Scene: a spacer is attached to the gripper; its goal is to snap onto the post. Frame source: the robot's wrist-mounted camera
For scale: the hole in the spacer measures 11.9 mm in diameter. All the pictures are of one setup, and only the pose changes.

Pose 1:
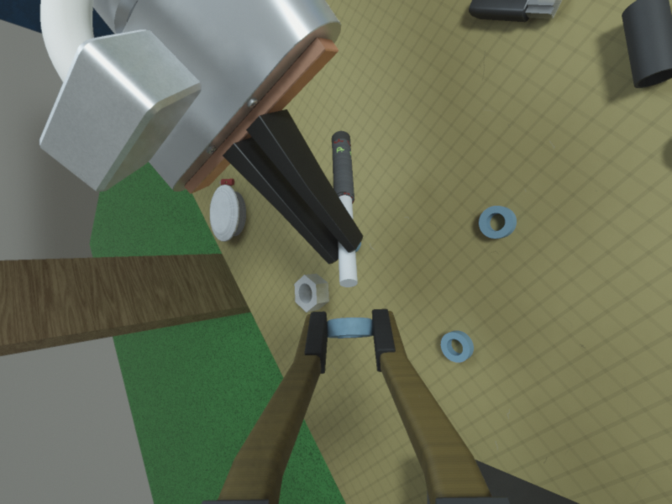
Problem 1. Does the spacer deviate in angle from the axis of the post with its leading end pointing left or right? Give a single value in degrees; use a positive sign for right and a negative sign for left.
+1
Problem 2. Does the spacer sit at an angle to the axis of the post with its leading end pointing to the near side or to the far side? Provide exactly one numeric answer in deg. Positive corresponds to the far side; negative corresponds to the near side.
-14
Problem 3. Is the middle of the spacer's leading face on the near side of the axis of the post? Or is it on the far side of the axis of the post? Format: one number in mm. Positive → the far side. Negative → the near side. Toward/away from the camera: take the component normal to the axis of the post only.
-4.7
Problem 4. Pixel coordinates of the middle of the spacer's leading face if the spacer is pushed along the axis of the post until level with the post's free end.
(347, 278)
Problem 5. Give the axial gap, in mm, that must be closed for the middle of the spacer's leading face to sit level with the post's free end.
21.9 mm

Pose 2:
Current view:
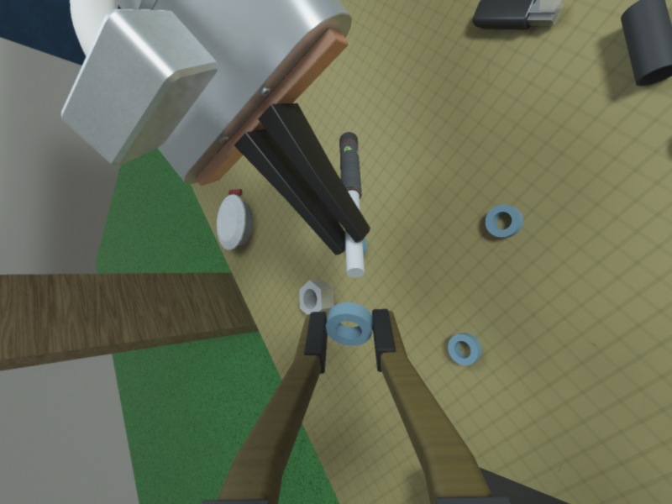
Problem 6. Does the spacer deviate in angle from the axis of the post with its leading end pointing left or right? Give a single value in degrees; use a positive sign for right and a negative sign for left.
+8
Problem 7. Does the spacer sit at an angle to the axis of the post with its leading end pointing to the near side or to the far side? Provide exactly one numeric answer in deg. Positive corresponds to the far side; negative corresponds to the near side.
+18
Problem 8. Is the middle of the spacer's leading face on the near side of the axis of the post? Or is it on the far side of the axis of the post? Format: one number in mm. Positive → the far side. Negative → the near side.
+0.2
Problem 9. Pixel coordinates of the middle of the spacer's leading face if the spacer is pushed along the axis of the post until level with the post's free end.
(348, 273)
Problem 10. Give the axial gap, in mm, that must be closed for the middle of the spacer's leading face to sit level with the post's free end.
25.1 mm

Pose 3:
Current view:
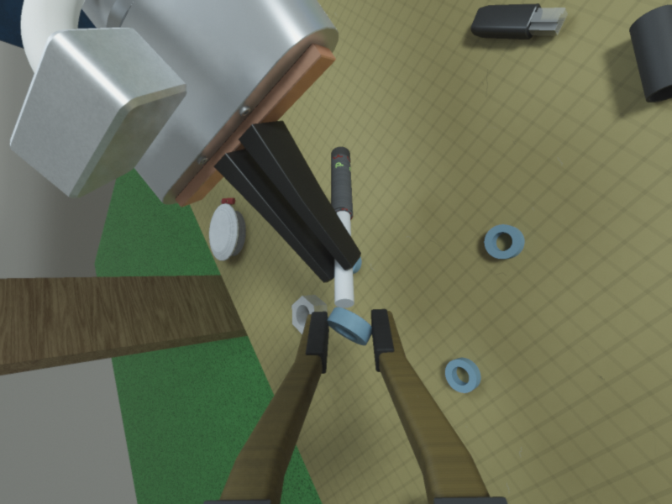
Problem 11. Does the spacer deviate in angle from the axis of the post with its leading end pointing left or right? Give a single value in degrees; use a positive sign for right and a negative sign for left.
+31
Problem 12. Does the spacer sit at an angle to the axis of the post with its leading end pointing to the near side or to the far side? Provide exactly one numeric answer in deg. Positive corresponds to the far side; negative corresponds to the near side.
-9
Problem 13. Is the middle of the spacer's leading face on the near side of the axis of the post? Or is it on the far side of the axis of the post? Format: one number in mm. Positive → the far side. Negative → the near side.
+2.0
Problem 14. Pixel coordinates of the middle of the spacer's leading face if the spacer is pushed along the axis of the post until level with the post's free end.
(353, 305)
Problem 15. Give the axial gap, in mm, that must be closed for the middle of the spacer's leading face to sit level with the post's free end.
7.5 mm

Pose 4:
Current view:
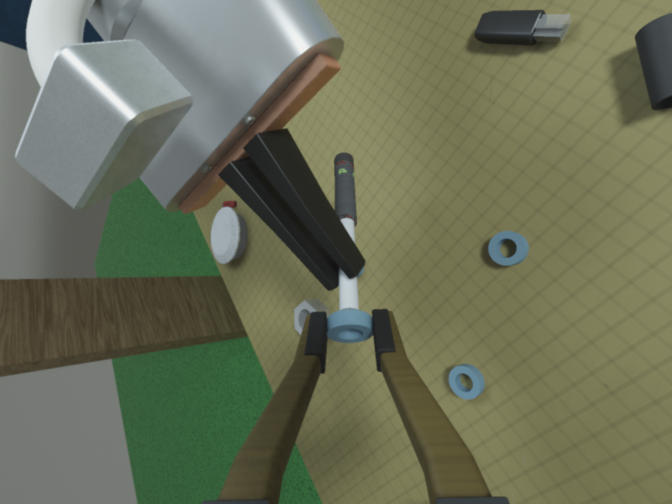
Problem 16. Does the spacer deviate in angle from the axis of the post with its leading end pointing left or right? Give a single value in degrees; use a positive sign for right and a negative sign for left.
0
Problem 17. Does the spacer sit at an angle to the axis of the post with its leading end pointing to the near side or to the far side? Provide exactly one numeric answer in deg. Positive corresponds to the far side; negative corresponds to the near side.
0
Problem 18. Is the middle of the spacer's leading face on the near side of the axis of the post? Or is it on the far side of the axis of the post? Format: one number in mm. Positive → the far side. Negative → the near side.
0.0
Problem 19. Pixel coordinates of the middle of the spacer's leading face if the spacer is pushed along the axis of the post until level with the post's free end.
(349, 312)
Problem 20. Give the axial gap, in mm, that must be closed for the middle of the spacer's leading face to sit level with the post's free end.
3.7 mm

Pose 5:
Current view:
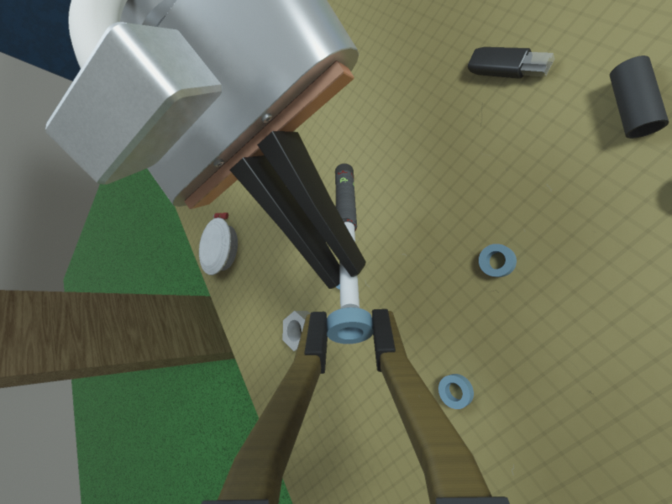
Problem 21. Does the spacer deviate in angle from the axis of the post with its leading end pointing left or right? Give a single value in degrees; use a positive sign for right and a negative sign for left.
-2
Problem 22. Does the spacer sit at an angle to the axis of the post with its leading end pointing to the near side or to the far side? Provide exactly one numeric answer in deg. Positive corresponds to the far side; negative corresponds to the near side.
0
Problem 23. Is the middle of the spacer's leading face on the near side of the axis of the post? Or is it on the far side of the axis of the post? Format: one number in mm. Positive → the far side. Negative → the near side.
-2.0
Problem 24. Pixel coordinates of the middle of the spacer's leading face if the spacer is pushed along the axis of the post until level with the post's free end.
(348, 306)
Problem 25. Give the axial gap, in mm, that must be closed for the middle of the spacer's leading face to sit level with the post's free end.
6.7 mm
